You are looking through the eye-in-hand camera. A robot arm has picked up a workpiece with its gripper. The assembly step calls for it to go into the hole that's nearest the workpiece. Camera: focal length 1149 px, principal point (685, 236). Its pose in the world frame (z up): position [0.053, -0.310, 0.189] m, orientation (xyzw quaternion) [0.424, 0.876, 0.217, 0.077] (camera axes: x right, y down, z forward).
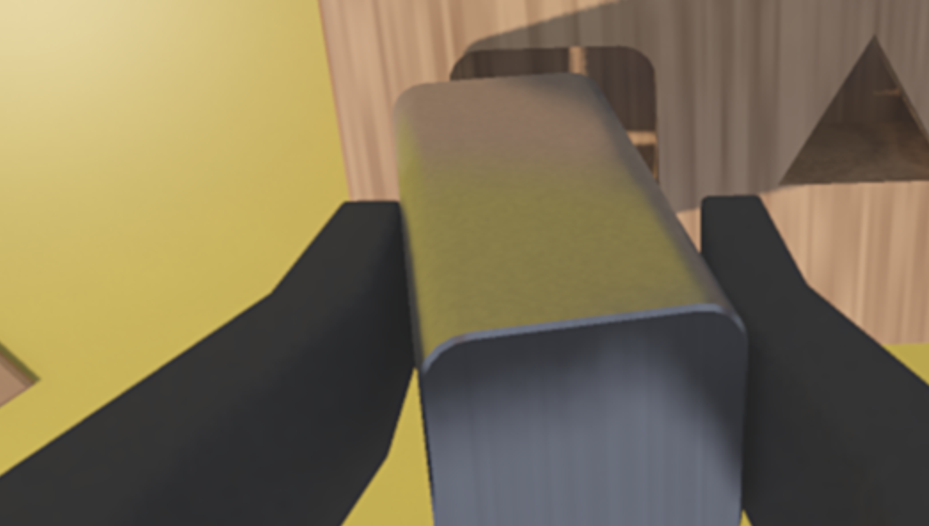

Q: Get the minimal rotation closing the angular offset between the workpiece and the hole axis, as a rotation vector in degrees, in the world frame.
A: [9, 8, 0]

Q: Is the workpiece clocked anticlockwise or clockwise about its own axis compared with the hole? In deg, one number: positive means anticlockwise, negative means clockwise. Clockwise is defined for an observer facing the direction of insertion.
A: -1

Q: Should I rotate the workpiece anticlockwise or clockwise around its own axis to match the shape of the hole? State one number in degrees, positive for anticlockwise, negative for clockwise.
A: +1

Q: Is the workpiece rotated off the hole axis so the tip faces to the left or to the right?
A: left

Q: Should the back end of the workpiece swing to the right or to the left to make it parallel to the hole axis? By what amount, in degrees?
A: left, 12°

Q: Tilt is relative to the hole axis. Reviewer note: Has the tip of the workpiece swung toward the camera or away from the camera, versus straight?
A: The tip has swung 3° away from the camera.

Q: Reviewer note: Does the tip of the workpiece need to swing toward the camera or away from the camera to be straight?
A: The tip needs to swing 3° toward the camera.

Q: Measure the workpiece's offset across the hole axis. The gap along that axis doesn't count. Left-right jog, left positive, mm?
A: -5.2 mm

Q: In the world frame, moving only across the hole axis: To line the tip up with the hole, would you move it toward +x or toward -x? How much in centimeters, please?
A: -x, 0.38 cm

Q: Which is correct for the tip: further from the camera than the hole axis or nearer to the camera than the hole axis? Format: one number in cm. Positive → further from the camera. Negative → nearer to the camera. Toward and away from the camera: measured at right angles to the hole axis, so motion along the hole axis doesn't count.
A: +0.17

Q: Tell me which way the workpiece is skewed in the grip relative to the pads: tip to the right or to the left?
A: left

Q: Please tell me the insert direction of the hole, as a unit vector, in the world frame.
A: [0.00, 0.00, -1.00]

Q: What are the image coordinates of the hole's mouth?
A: (557, 145)

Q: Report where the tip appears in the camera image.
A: (504, 175)

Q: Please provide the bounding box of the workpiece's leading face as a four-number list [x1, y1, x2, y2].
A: [387, 68, 607, 277]

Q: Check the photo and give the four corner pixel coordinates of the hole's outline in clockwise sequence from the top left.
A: (445, 50), (655, 44), (660, 232), (466, 238)

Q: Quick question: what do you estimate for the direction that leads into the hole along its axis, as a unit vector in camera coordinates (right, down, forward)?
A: [-0.05, -0.45, 0.89]

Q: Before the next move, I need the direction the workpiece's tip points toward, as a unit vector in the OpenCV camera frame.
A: [-0.25, -0.42, 0.87]

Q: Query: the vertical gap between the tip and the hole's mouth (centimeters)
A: 0.70 cm
